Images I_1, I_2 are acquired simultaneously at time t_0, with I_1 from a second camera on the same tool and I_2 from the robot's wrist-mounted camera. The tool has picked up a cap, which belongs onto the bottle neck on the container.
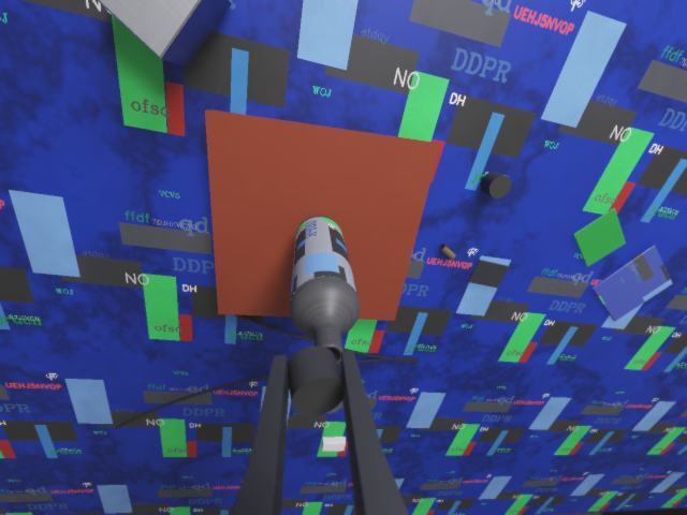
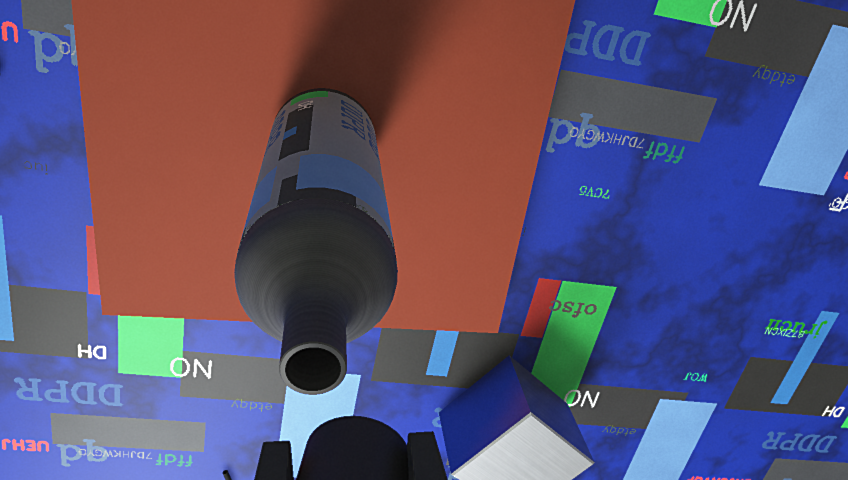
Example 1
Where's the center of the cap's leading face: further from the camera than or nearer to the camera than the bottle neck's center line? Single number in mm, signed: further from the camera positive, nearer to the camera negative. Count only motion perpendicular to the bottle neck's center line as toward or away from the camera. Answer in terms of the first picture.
-8.6
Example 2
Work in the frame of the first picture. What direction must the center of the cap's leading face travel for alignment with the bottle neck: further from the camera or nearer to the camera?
Further
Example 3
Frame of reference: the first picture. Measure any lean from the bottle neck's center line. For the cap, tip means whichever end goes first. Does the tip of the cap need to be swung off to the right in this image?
Yes.
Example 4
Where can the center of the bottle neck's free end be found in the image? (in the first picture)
(329, 356)
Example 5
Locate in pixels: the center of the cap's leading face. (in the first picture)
(310, 364)
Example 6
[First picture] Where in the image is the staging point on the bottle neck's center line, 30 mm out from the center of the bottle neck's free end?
(335, 428)
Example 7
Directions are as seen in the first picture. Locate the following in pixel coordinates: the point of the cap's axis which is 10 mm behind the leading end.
(316, 387)
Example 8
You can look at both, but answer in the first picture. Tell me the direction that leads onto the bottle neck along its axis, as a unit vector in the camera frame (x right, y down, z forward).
[-0.12, -0.46, 0.88]
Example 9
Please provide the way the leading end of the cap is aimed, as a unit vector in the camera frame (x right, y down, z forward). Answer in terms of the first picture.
[-0.29, -0.46, 0.84]
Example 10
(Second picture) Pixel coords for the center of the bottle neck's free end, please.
(313, 369)
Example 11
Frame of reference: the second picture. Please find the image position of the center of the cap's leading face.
(358, 454)
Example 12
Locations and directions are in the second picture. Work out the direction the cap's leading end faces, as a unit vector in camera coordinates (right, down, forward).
[0.06, -0.45, 0.89]
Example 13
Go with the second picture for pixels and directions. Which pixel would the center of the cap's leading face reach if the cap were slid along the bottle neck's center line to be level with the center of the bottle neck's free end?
(356, 405)
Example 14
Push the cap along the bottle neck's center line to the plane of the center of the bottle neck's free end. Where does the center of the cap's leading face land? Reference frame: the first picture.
(310, 341)
